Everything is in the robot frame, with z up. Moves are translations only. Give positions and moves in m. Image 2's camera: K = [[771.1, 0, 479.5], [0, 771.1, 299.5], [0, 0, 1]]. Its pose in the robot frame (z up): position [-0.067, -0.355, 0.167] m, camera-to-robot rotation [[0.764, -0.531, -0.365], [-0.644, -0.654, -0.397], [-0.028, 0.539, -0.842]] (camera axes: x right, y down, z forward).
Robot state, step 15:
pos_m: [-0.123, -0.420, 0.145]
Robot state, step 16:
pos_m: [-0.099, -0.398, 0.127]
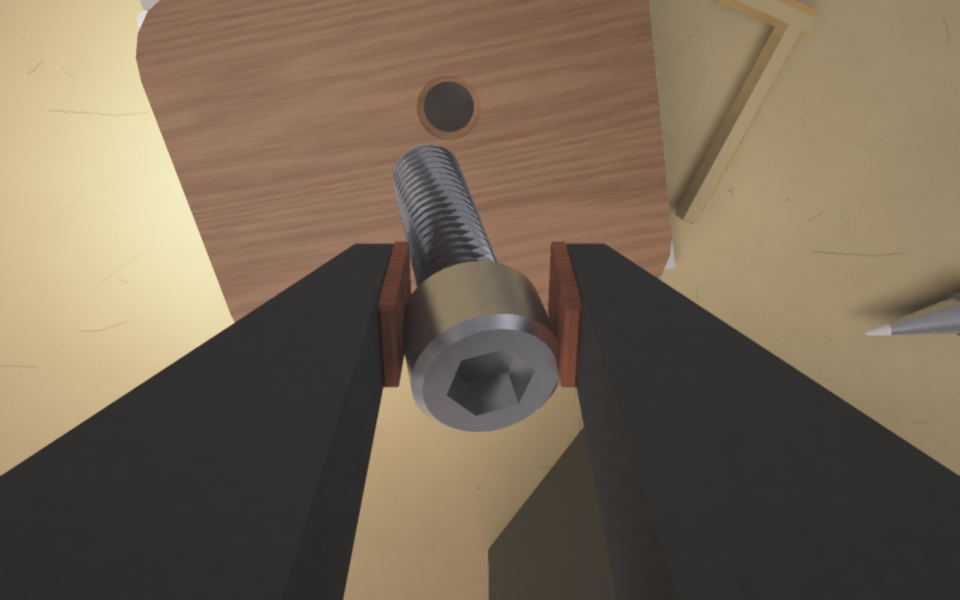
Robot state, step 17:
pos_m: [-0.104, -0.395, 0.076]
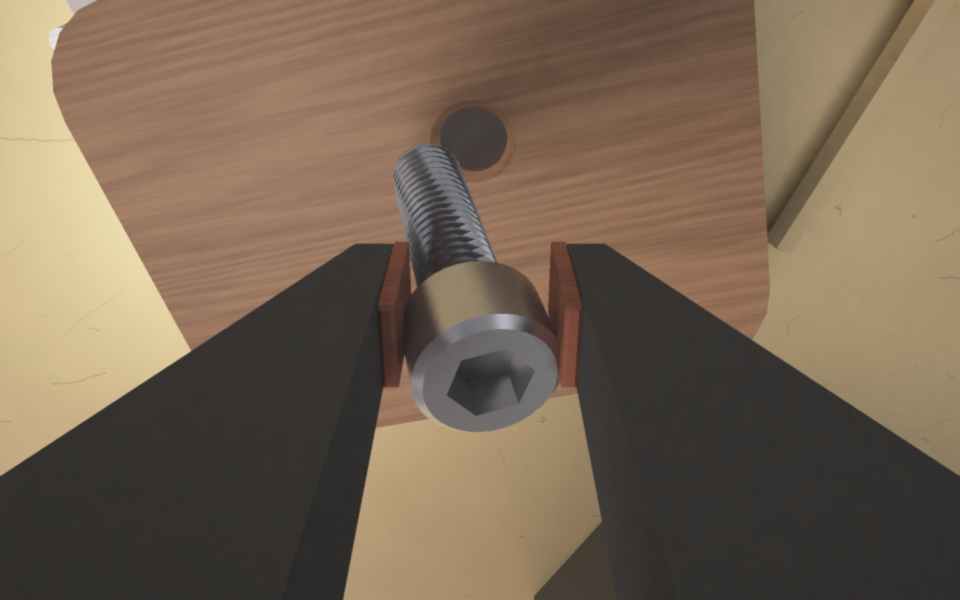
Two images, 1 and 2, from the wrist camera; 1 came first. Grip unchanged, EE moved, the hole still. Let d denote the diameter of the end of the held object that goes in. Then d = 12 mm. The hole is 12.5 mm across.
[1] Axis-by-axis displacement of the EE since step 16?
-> [-0.005, 0.003, -0.051]
